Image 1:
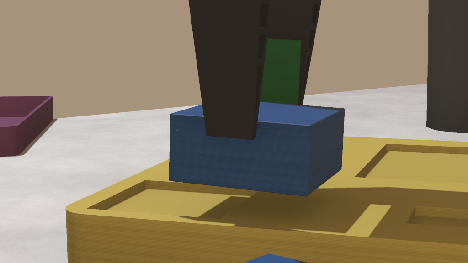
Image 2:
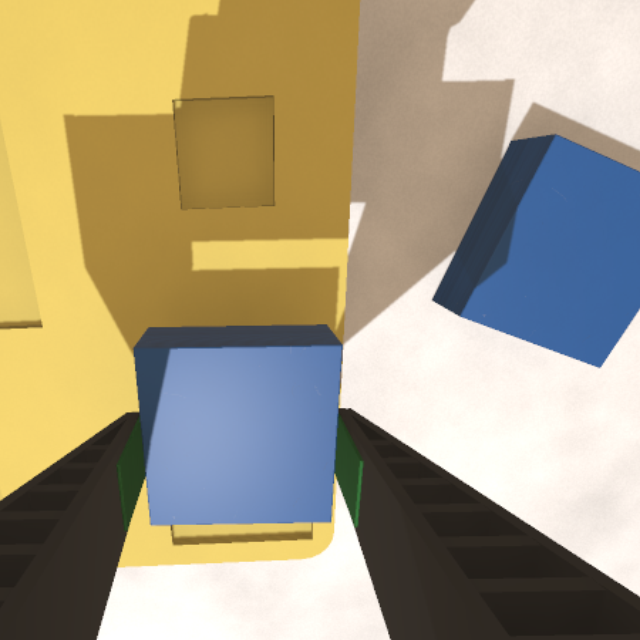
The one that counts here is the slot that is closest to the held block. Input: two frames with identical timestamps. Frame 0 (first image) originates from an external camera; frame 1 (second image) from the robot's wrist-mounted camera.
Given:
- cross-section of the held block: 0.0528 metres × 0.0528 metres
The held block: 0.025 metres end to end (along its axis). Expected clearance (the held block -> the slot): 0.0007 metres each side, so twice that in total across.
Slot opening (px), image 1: (178, 197)
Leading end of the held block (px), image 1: (259, 175)
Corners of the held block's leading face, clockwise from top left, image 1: (168, 181), (219, 157), (341, 169), (307, 196)
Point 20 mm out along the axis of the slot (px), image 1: (177, 148)
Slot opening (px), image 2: (240, 482)
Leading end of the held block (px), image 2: (239, 408)
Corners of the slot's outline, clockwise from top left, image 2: (157, 418), (316, 411), (312, 539), (172, 545)
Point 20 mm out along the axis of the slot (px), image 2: (241, 514)
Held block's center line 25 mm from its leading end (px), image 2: (239, 441)
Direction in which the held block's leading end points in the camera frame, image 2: [-0.01, -0.39, 0.92]
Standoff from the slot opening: 11.3 mm
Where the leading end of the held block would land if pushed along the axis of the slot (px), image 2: (238, 395)
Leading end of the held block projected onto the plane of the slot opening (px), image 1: (259, 203)
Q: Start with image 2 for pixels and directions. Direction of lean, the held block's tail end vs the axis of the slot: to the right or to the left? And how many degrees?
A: Left, 1°
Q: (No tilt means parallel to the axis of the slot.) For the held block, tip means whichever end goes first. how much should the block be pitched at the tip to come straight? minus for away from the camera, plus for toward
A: +2°
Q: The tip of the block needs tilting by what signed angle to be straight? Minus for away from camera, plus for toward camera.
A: +2°
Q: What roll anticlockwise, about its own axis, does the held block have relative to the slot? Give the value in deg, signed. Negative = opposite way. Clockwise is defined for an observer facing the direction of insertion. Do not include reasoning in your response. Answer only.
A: -1
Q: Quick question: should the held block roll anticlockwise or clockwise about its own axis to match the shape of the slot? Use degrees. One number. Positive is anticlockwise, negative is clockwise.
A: 1
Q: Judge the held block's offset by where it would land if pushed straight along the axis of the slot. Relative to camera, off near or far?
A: Near
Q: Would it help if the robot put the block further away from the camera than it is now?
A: Yes
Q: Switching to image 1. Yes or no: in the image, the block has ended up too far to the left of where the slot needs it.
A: No
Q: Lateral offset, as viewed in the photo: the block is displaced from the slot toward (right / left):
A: Right
